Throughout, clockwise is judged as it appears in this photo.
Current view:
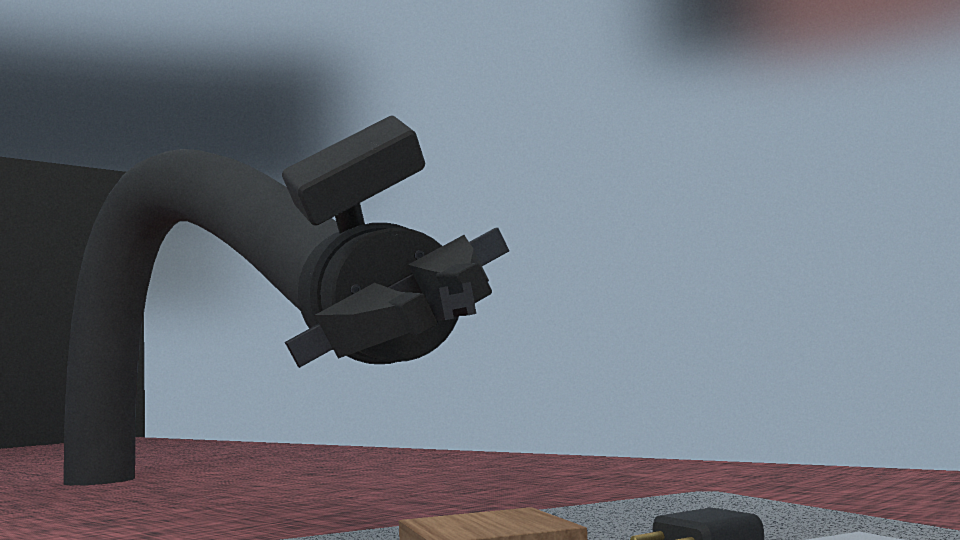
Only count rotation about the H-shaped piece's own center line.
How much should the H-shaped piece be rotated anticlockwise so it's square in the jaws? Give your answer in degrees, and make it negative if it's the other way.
17.9
